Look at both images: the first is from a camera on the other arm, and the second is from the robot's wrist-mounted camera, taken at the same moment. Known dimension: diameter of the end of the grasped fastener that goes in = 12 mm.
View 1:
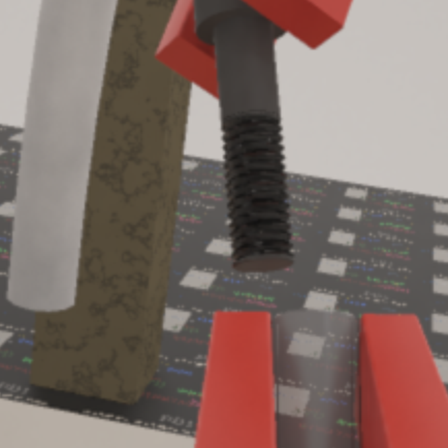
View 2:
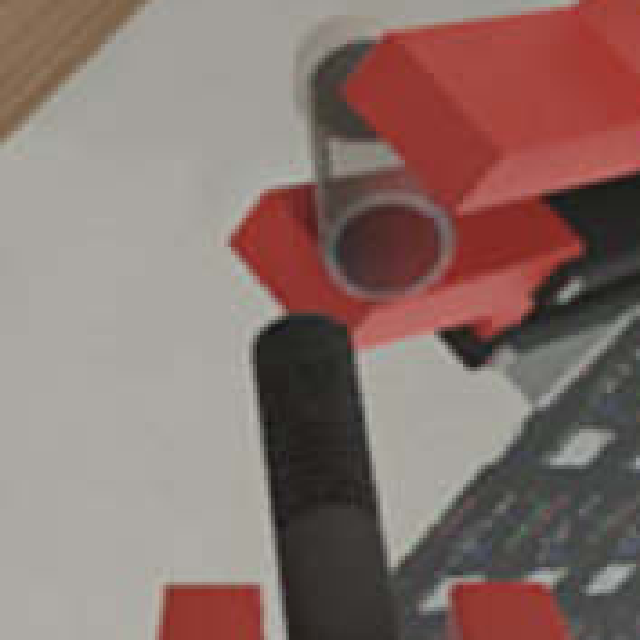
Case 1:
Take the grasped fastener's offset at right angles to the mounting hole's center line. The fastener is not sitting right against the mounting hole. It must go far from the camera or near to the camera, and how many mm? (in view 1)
Near to the camera, by 6.7 mm.
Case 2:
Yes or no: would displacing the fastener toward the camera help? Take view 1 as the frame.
Yes
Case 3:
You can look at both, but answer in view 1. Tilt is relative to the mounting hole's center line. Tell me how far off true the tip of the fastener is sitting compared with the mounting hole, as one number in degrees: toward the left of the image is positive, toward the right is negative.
-5°
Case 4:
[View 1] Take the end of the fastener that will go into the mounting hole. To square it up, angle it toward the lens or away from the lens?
Toward the lens
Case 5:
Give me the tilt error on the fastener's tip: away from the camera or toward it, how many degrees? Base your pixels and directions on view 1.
Away from the camera, 8°
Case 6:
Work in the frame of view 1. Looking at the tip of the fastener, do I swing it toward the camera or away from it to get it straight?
Toward
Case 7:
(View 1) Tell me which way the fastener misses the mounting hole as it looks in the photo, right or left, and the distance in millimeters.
Left, 9.1 millimeters
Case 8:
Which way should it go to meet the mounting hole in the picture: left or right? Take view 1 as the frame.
Right
